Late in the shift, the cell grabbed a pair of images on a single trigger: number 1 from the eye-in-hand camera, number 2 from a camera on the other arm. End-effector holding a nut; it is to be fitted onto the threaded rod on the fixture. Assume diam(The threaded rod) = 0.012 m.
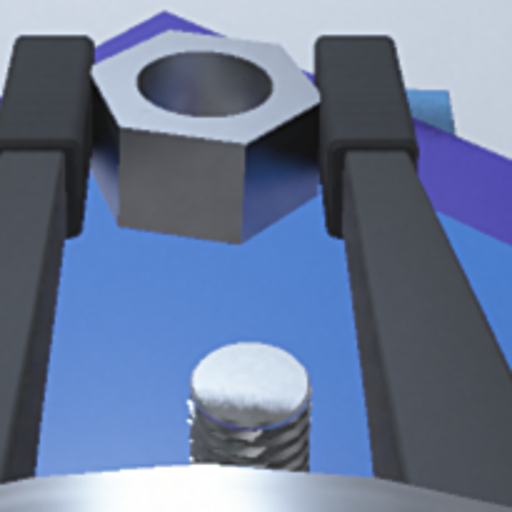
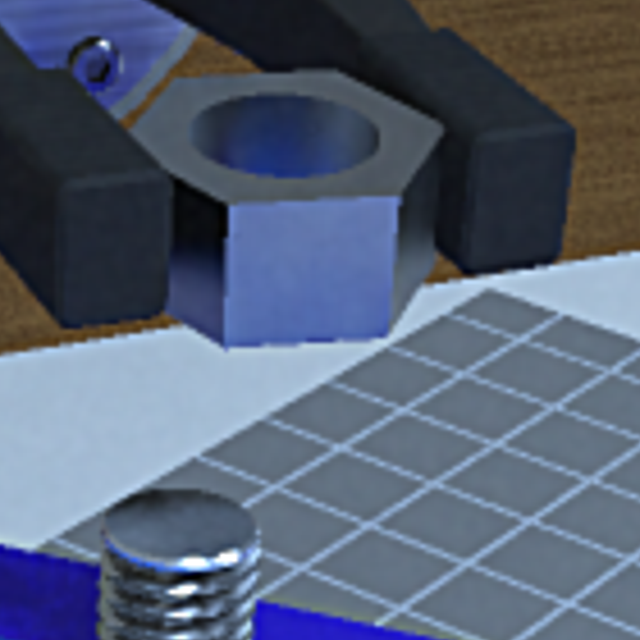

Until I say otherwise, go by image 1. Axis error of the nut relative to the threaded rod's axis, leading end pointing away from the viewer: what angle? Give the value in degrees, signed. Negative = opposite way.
-2
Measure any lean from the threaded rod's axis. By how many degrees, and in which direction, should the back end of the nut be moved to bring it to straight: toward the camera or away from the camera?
2°, toward the camera
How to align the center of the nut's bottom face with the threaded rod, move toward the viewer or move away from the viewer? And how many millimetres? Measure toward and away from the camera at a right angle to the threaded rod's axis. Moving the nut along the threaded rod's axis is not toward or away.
Toward, 3.3 mm
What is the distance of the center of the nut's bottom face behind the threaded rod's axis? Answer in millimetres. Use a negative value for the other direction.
3.3
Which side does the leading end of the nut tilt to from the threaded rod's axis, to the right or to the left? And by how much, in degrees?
Left, 2°
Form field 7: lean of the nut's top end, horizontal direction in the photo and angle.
Right, 2°
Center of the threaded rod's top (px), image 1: (250, 381)
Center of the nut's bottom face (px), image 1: (200, 181)
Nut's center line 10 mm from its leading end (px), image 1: (204, 85)
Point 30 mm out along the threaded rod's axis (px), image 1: (253, 104)
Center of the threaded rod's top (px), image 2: (180, 523)
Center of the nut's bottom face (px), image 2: (276, 277)
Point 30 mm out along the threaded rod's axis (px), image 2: (200, 119)
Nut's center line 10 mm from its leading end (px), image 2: (283, 137)
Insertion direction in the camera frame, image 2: [-0.05, 0.78, 0.63]
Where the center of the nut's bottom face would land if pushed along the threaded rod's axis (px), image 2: (258, 535)
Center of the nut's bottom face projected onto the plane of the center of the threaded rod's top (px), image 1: (200, 357)
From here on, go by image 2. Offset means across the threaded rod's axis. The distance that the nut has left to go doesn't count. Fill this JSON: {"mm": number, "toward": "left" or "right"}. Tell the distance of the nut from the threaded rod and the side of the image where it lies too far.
{"mm": 5.7, "toward": "right"}
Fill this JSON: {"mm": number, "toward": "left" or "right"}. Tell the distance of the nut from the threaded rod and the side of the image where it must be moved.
{"mm": 5.7, "toward": "left"}
